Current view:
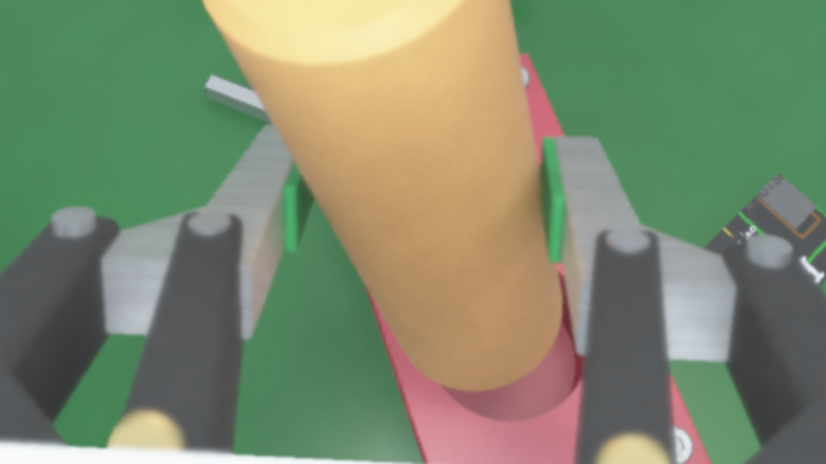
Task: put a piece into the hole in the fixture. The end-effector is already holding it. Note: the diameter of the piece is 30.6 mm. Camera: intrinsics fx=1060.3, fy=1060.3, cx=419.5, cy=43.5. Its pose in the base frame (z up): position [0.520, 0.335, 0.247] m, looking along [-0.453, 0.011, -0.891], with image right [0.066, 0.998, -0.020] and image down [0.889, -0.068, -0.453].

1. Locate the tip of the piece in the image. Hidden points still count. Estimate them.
[477, 308]

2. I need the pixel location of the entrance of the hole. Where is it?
[507, 333]

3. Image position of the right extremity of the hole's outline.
[591, 333]

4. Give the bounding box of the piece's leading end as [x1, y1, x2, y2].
[405, 240, 551, 382]

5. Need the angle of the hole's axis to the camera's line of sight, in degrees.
12 degrees

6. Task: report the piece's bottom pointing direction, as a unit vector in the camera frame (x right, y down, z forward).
[0.17, 0.56, 0.81]

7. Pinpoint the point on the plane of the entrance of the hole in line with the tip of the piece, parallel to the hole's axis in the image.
[475, 328]

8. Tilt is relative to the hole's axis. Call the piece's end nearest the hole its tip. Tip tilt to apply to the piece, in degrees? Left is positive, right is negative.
+9°

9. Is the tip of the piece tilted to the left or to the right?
The tip is tilted to the right.

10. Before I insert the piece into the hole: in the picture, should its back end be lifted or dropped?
Dropped

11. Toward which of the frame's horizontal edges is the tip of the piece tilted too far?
Toward the bottom edge

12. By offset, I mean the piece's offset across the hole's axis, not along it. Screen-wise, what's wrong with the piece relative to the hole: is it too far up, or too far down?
It's too far up on the screen.

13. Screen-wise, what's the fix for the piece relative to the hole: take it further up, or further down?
Take it further down on the screen.

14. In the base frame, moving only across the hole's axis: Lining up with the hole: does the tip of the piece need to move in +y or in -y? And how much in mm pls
+y, 6.1 mm

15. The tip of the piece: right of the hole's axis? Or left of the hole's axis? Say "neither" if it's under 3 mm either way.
left

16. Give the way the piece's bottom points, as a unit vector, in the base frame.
[0.14, 0.15, -0.98]

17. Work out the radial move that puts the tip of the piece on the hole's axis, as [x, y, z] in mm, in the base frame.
[1.5, 6.1, 0.0]

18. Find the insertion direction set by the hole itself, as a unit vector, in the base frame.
[0.00, 0.00, -1.00]
